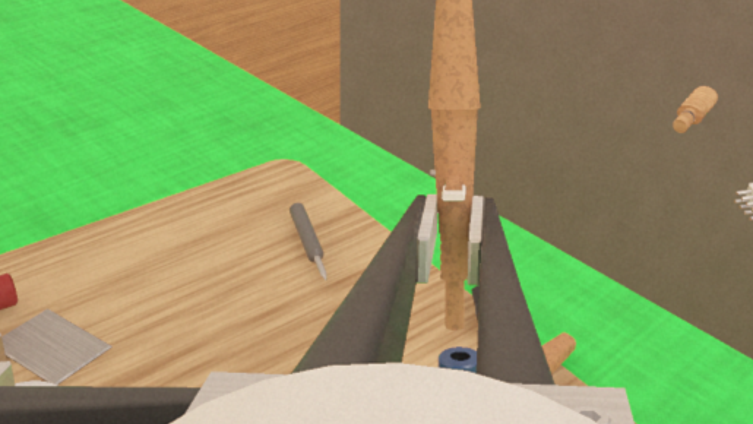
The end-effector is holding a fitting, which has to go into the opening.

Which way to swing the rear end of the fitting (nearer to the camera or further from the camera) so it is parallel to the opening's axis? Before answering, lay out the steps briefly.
If it were straight, the fitting would be seen about 65° from end-on
It's seen about 70° from end-on
Its rear end leans 70 - 65 = 5° further from the camera, so its tip points nearer to the camera
Answer: nearer

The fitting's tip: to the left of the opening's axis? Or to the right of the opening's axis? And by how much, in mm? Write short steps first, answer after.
Tip at (454,327), opening at (460,356)
Gap along the axis ≈ 4.6 mm
Pushed straight in, it lands at (454,347)
Its miss has a component of 6.5 px to the left
Scale that way ≈ 4.83 px/mm
Offset = 6.5 / 4.83 = 1.3 mm
Answer: left, 1.3 mm

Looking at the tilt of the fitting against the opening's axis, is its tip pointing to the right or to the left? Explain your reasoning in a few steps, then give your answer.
Tip at (454,327)
50 mm back along its center line: (454,88)
If it were straight, that would be at (464,91)
The difference has a component of 10.2 px to the left
At about 4.97 px/mm, that's 10.2 / 4.97 = 2.1 mm
Its rear end leans asin(2.1 / 50) = 2° that way, so its tip points to the right
Answer: right

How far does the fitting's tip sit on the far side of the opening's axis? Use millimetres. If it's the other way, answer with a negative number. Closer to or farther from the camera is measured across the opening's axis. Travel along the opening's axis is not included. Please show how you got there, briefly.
Tip at (454,327), opening at (460,356)
Gap along the axis ≈ 4.6 mm
Pushed straight in, it lands at (454,347)
Its miss has a component of 8.4 px further from the camera
Scale that way ≈ 2.23 px/mm
Offset = 8.4 / 2.23 = 3.8 mm
Answer: 3.8
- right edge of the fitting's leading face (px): (464,327)
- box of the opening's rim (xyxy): [449, 351, 470, 361]
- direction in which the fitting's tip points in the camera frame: [0.00, 1.00, 0.09]
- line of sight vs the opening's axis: 63 deg
